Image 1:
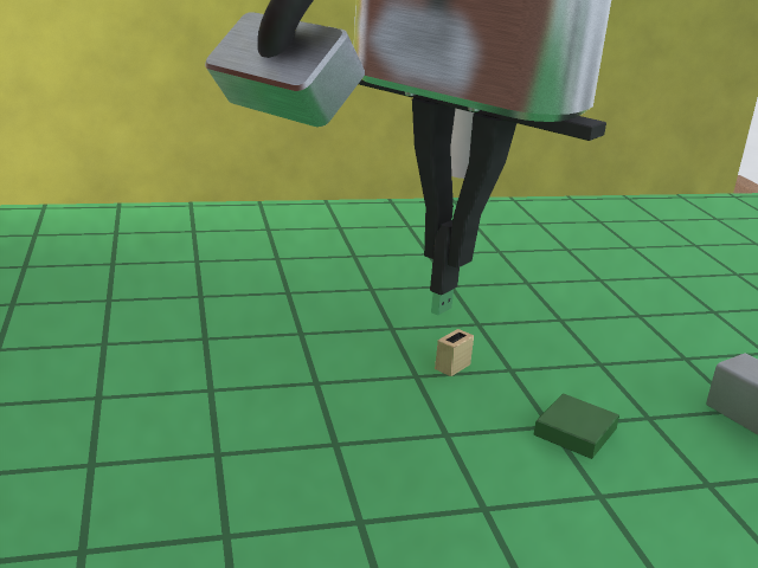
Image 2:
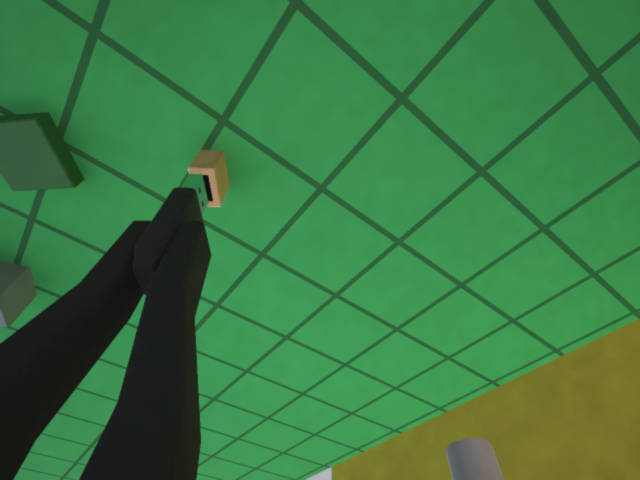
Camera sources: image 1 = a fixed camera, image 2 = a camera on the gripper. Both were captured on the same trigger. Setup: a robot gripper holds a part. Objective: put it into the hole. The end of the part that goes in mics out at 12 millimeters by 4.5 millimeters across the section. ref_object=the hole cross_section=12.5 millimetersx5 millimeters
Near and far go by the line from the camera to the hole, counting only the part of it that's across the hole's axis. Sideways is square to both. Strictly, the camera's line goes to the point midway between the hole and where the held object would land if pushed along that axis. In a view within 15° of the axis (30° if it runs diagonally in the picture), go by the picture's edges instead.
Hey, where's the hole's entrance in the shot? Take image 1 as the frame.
(456, 337)
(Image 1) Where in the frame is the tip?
(441, 310)
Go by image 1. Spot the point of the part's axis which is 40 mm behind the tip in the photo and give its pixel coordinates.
(449, 236)
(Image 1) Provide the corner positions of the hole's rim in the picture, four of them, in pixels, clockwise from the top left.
(445, 339), (459, 331), (467, 335), (453, 343)
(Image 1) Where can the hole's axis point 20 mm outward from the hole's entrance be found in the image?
(460, 302)
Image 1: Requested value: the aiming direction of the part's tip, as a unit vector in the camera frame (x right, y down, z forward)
[-0.07, 0.90, 0.42]
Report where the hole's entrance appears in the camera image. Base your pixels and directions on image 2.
(204, 188)
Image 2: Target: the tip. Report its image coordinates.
(199, 188)
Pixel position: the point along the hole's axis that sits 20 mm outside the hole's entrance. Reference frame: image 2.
(190, 215)
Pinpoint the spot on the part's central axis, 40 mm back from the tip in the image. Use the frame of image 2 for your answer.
(157, 264)
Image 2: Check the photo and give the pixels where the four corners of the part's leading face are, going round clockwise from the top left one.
(189, 173), (202, 173), (208, 203), (196, 203)
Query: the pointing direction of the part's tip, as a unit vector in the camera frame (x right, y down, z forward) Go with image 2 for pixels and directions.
[0.00, -0.61, 0.79]
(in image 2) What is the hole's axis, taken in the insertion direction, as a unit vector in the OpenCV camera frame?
[0.00, -0.61, 0.79]
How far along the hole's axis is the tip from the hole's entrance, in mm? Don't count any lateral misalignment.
17.4 mm
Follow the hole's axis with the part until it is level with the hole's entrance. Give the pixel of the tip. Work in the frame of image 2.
(211, 166)
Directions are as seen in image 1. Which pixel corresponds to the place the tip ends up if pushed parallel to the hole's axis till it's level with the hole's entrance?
(438, 340)
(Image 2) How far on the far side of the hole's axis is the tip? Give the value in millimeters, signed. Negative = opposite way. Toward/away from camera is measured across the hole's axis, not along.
-10.6
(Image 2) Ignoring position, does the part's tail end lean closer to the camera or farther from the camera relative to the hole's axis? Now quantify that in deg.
0°
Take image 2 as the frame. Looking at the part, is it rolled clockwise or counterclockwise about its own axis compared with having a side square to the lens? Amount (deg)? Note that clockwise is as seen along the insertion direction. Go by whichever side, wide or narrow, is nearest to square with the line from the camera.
Counterclockwise, 34°
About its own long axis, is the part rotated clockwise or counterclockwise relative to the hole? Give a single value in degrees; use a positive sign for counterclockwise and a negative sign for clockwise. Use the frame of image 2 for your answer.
1
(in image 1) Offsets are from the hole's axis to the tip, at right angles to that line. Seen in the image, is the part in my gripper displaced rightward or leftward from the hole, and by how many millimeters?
Leftward, 9.0 mm
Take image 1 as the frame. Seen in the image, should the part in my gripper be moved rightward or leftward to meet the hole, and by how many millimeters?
Rightward, 9.0 mm
